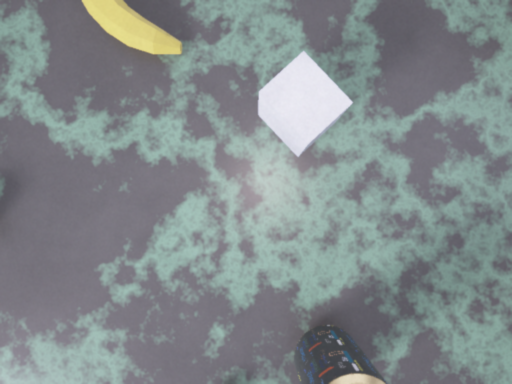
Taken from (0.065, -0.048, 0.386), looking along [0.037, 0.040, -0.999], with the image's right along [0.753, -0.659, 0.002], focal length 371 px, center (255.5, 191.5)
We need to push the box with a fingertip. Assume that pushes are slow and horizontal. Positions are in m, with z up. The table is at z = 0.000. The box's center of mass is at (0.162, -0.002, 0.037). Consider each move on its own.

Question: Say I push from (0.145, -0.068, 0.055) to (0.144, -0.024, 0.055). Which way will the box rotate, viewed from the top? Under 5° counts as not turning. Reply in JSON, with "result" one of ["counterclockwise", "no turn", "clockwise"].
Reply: {"result": "clockwise"}

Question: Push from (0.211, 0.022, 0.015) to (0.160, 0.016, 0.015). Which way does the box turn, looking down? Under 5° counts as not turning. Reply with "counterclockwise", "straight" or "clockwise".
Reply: counterclockwise

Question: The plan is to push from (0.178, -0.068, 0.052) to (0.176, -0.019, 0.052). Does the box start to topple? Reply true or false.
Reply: false

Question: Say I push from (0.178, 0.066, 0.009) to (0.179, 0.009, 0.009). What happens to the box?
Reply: It slides, and turns clockwise by about 40° (seen from above).

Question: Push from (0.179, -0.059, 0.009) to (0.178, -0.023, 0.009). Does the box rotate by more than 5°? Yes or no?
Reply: Yes
